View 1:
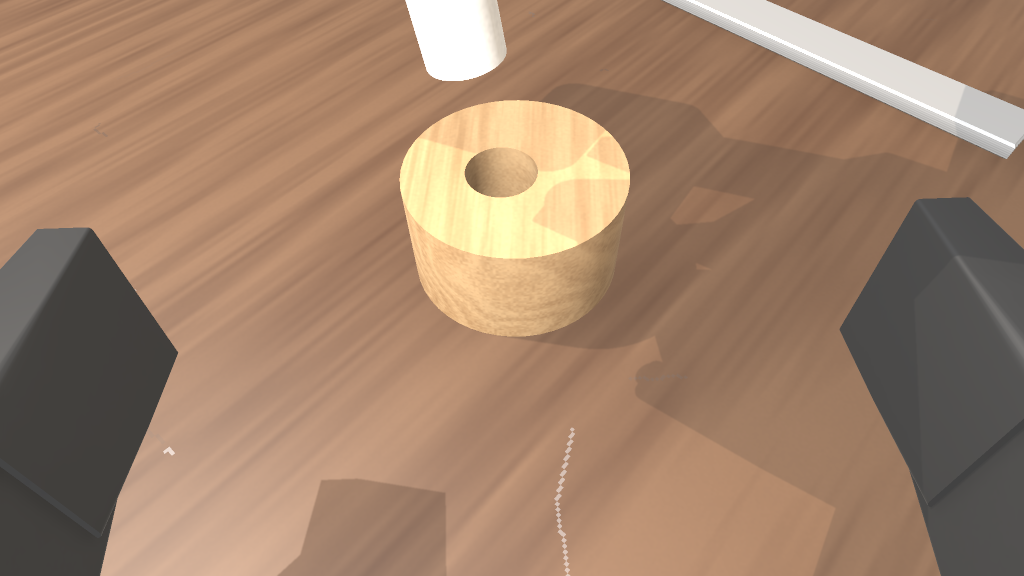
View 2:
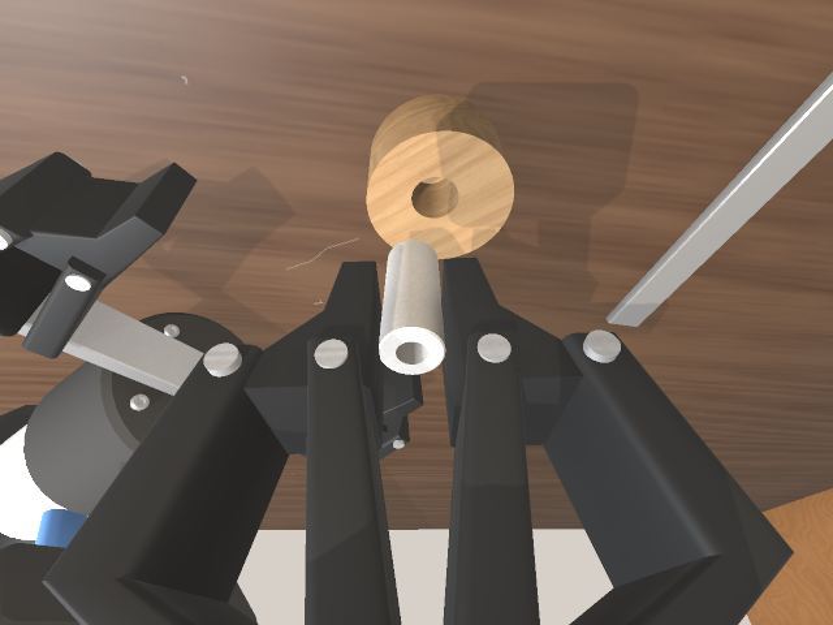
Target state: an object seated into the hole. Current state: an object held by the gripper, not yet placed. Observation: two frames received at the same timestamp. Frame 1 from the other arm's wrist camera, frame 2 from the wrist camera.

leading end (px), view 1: (466, 57)
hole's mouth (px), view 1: (501, 171)
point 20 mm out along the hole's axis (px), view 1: (497, 80)
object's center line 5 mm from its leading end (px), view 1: (458, 26)
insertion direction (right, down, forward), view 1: [0.02, 0.61, 0.79]
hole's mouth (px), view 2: (435, 198)
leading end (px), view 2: (412, 262)
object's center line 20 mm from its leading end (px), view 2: (412, 314)
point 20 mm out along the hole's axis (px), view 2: (440, 241)
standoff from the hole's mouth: 28.1 mm
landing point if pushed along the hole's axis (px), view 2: (410, 197)
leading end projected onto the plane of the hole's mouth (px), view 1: (477, 193)
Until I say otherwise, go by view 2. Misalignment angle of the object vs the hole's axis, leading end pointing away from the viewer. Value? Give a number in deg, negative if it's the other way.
10
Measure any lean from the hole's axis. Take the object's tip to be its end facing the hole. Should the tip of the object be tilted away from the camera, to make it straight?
No
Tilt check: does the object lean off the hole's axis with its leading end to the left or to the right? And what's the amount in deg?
1 degree right
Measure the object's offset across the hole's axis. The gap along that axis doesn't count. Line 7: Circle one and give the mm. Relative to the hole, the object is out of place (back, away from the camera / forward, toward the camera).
Forward, toward the camera, 1.0 mm
